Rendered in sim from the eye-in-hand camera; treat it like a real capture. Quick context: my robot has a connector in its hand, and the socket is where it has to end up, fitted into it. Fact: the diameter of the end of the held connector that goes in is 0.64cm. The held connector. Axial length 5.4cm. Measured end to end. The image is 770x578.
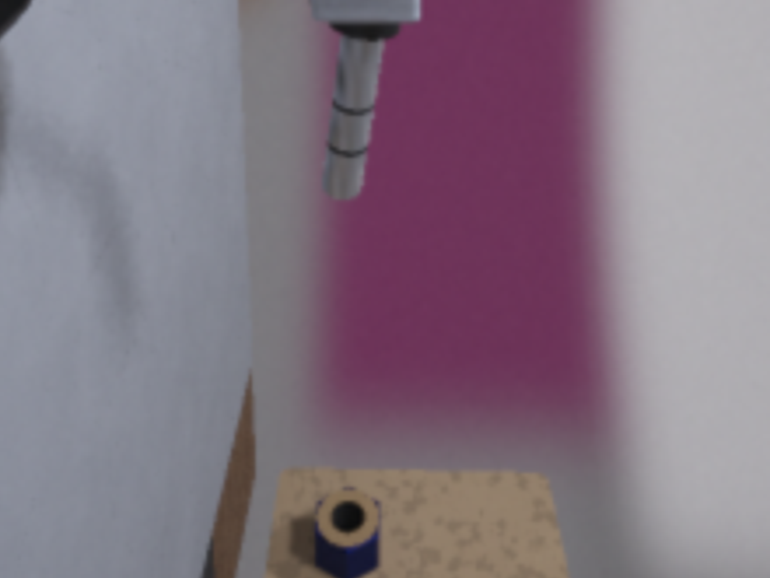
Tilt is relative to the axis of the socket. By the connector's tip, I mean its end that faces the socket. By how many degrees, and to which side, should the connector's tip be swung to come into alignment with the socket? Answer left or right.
7 degrees, right
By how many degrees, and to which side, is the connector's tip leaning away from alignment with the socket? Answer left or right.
7 degrees, left
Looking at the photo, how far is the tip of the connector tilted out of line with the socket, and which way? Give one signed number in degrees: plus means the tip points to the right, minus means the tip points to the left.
-7°
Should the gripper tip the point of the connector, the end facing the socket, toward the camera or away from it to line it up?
Toward the camera
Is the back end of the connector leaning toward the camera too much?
Yes
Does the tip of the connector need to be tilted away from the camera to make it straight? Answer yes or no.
no
